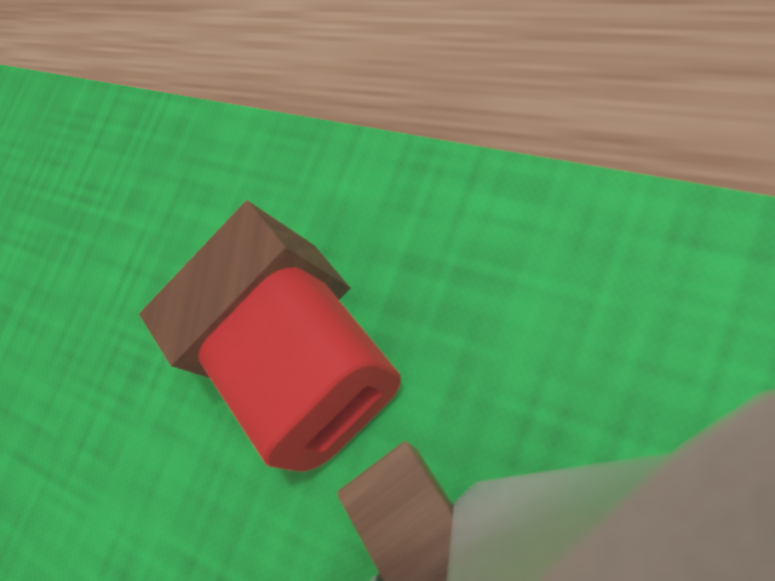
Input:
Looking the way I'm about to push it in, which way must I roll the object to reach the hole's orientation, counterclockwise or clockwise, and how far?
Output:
Counterclockwise, 7°.
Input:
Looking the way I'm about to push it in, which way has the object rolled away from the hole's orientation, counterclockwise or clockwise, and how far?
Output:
Clockwise, 7°.
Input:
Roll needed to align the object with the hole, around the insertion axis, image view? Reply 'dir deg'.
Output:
ccw 7
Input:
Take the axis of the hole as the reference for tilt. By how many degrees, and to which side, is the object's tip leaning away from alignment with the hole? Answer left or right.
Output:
6 degrees, right
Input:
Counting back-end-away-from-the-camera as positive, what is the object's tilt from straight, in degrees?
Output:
-3 degrees
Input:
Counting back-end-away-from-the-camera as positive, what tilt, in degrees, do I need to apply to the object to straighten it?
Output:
3 degrees
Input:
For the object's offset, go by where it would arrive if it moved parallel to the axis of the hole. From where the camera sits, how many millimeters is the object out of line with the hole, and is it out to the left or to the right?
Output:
1 mm, to the left
